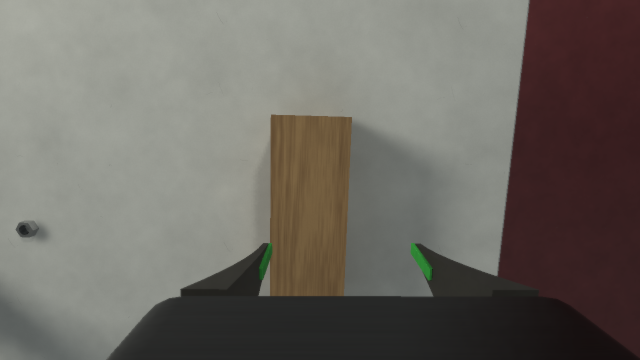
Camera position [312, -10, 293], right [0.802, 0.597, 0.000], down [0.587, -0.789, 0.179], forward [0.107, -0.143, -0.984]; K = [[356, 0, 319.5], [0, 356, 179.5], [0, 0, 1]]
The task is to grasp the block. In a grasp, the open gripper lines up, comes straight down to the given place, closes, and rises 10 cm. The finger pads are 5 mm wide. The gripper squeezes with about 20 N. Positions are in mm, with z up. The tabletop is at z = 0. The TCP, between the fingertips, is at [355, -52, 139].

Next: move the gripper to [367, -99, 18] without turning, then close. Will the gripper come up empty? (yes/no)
no

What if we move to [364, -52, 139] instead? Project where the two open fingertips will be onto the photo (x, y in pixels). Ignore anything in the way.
[288, 258] and [426, 258]

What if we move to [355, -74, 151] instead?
[239, 297] and [384, 297]

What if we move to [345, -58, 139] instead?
[246, 244] and [385, 244]

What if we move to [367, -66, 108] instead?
[283, 257] and [397, 258]
